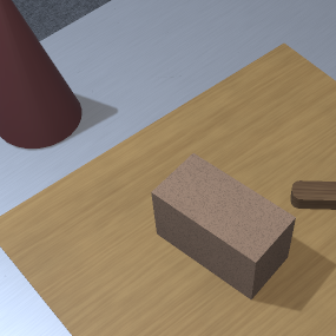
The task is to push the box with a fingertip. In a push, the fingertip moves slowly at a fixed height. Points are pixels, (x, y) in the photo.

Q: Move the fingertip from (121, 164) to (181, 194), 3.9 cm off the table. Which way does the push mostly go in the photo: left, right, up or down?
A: right

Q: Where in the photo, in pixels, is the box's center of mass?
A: (222, 226)

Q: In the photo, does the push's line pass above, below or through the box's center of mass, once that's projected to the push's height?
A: Through it

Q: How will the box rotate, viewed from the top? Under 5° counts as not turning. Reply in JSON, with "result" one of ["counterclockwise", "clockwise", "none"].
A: {"result": "none"}
